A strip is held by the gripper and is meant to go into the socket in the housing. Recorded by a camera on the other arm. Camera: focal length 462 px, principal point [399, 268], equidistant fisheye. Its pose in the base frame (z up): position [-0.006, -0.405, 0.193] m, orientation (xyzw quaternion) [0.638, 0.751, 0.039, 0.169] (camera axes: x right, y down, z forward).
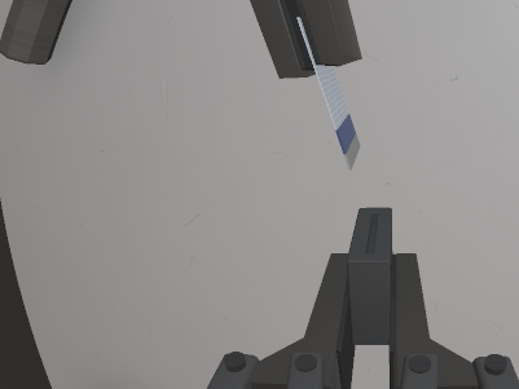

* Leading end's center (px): [355, 157]

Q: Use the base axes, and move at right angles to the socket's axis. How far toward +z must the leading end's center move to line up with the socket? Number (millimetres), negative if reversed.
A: +3.4
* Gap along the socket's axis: 18.9 mm
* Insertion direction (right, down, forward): [0.00, 0.89, 0.46]
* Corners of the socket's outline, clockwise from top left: [371, 212], [377, 211], [372, 253], [365, 253]
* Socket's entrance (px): [372, 230]

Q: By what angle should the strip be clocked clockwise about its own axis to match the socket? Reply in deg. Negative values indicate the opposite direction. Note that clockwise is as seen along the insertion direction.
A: 0
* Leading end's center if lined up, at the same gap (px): [370, 160]

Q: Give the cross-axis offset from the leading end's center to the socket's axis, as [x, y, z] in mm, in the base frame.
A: [0.2, 5.0, 3.4]

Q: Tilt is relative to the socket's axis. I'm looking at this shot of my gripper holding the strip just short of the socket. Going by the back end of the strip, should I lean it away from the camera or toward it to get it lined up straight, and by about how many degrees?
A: Toward the camera, 2°

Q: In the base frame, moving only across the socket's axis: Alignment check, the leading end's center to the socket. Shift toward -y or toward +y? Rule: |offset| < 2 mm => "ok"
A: +y

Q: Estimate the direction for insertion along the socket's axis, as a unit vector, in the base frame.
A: [0.98, 0.09, -0.19]

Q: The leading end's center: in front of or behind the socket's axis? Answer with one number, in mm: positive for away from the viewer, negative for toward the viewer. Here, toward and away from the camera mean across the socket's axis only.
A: +4.7

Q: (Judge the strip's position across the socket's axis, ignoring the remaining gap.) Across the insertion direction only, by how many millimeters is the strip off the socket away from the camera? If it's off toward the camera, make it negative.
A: +4.7 mm
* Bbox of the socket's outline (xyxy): [365, 211, 377, 253]

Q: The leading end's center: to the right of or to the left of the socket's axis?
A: Left

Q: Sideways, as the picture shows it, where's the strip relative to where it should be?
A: Too far left
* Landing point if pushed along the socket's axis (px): [357, 224]
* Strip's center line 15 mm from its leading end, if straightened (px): [353, 99]

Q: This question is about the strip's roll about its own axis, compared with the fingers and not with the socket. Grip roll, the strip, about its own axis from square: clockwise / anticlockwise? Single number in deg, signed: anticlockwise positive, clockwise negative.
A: +6

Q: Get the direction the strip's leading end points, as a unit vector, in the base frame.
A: [0.90, 0.37, -0.24]
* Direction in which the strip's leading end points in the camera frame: [0.29, 0.85, 0.44]
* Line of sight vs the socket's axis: 67 deg
